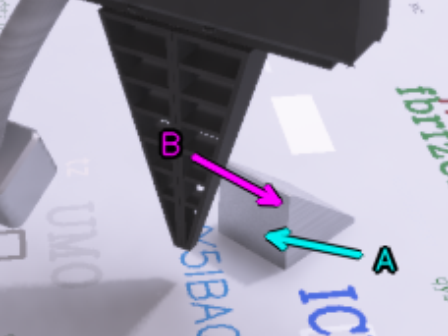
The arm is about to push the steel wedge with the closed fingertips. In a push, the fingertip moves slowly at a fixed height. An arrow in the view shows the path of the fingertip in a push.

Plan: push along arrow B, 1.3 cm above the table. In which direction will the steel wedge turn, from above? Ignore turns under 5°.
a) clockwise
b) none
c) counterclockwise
a
